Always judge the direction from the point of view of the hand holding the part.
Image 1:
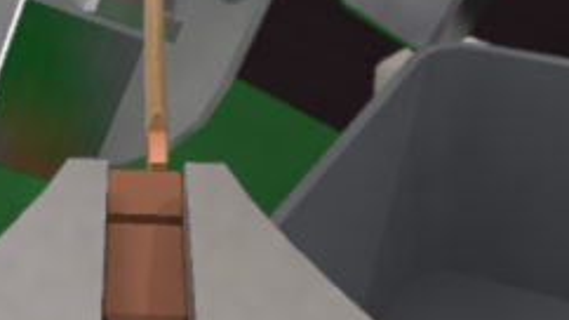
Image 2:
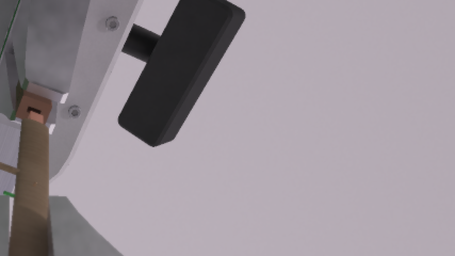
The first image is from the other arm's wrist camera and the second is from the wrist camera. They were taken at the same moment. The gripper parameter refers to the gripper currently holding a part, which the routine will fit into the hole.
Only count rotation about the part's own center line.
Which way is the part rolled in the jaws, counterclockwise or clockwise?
clockwise
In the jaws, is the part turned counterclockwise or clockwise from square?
clockwise
